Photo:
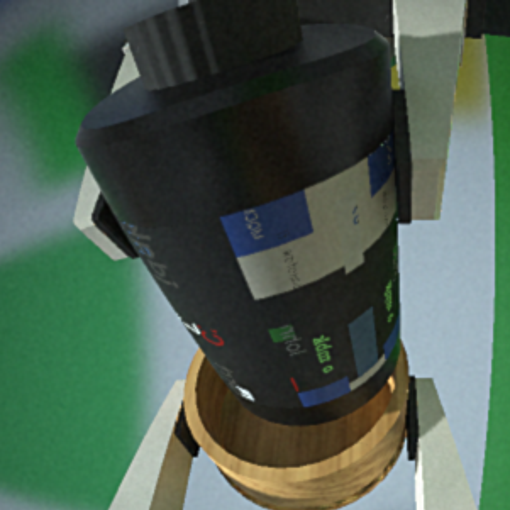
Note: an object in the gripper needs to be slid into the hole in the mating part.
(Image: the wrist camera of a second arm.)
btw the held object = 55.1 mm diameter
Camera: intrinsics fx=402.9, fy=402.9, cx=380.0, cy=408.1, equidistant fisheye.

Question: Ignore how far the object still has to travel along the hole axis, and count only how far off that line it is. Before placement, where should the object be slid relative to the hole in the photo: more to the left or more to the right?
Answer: It should be slid more to the left.

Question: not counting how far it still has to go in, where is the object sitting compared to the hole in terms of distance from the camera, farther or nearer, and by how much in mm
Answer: farther, 4 mm

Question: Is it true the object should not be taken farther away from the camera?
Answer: Yes

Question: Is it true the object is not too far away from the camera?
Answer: No

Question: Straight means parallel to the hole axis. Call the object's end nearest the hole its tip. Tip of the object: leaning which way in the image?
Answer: Right

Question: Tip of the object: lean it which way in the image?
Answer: Left
